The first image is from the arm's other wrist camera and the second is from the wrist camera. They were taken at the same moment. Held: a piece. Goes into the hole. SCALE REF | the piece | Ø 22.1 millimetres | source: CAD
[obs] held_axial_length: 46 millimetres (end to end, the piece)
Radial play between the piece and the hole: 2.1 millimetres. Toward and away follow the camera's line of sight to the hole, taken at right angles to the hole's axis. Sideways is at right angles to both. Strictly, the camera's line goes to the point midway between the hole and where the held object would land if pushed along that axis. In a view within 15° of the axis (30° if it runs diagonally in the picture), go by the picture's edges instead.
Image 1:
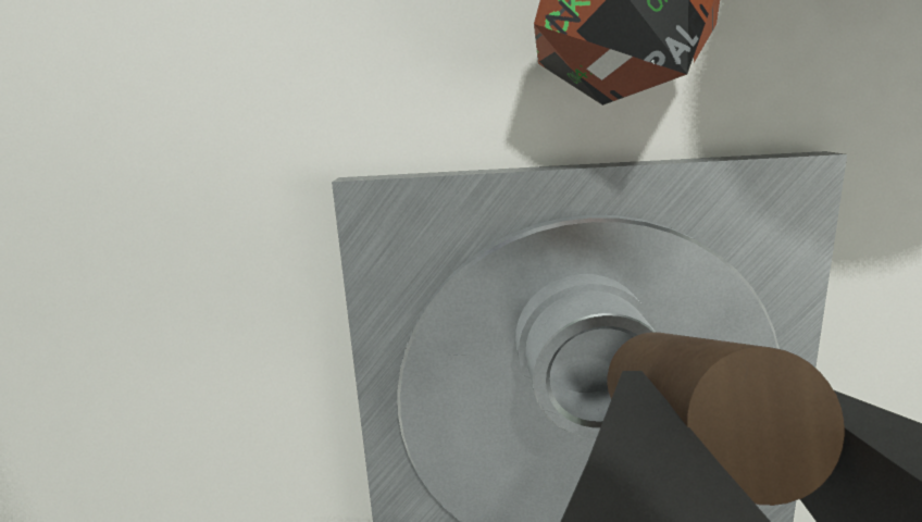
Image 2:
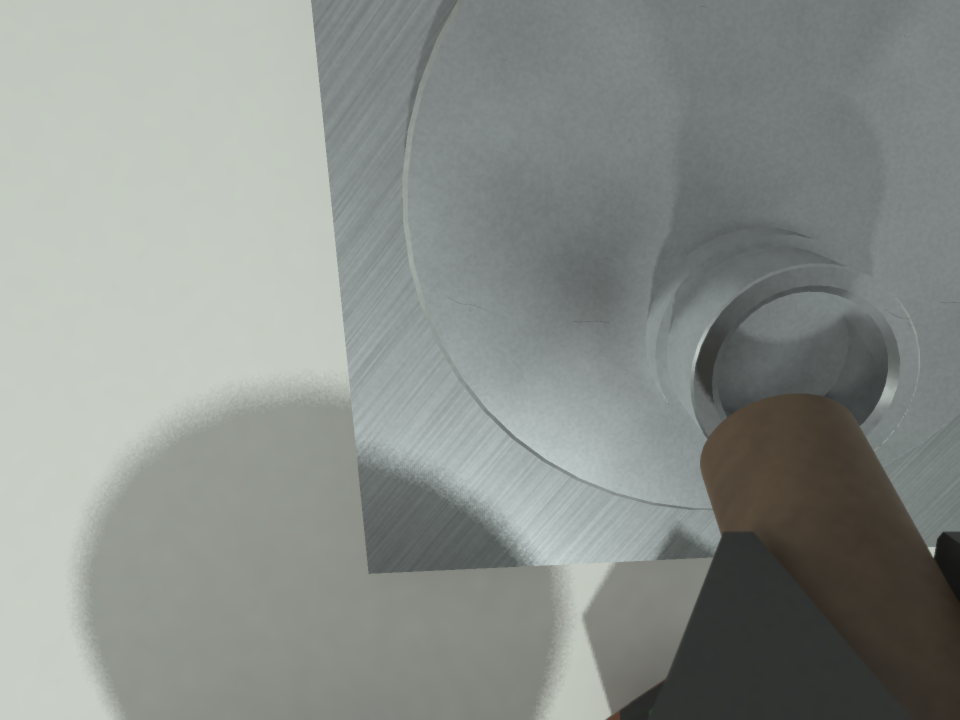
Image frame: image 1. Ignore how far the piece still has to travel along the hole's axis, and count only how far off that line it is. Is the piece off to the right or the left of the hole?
It's off to the right.
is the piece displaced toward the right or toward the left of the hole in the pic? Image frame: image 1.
toward the right
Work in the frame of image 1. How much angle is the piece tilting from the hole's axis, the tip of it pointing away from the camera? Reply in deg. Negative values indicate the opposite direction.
19
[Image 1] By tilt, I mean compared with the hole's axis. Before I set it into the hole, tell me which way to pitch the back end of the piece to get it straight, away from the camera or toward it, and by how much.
Away from the camera by 19°
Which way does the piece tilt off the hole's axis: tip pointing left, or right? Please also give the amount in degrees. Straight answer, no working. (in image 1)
Left, 10 degrees
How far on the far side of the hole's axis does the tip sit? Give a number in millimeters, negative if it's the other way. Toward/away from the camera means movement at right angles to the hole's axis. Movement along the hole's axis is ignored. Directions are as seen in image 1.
-1.5
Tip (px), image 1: (656, 381)
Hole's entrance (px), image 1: (602, 378)
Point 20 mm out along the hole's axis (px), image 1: (625, 423)
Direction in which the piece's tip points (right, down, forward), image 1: [0.02, 0.08, 1.00]
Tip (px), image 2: (779, 453)
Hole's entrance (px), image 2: (805, 377)
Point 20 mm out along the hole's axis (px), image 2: (863, 423)
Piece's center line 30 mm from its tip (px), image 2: (859, 639)
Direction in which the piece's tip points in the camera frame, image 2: [-0.02, -0.61, 0.79]
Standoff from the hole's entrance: 13.8 mm
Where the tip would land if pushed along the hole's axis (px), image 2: (748, 418)
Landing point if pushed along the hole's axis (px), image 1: (637, 354)
